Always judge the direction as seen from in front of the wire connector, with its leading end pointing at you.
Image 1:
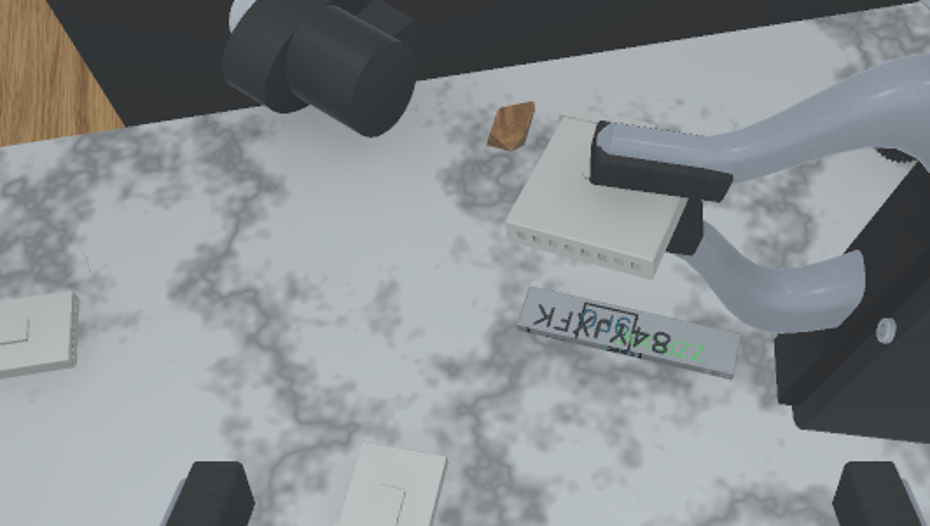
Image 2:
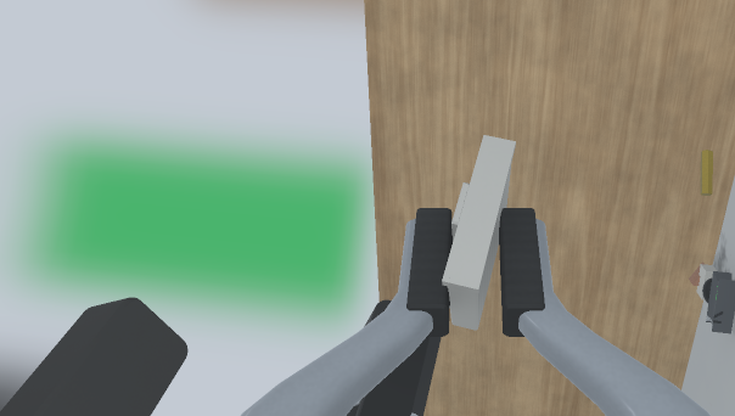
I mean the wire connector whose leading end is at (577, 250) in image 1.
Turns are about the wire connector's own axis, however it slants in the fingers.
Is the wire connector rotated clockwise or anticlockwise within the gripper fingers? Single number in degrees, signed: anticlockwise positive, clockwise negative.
14
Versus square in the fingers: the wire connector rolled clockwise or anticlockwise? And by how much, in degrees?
14 deg anticlockwise
